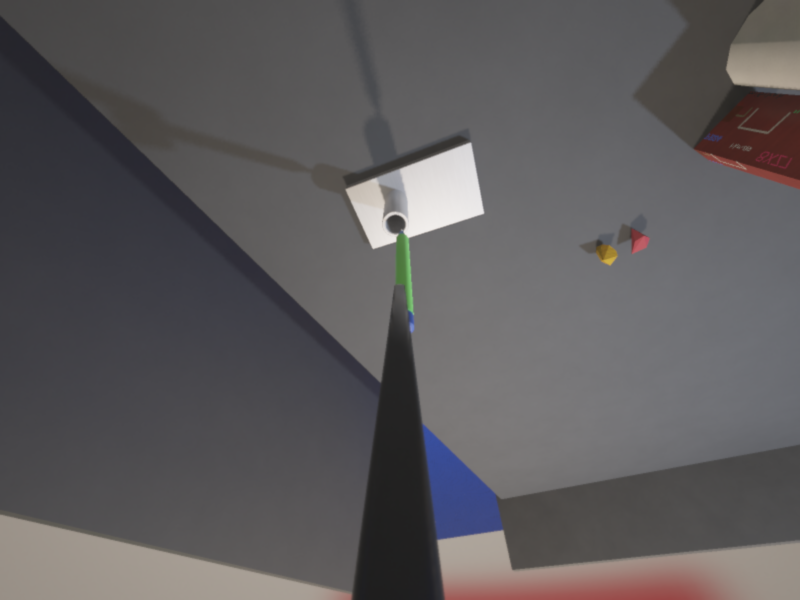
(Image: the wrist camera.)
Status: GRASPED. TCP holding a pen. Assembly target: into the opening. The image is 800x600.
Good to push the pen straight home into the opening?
Not yet. Move the pen 4.6 mm left. Then slide it straight in.
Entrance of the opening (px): (395, 224)
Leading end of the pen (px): (401, 229)
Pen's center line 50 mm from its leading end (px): (403, 269)
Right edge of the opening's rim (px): (405, 224)
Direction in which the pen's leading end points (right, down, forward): [-0.01, -0.64, 0.77]
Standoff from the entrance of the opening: 8.8 mm
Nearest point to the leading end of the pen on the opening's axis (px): (395, 230)
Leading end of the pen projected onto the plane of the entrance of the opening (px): (401, 224)
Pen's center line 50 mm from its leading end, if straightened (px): (402, 268)
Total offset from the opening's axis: 4.6 mm
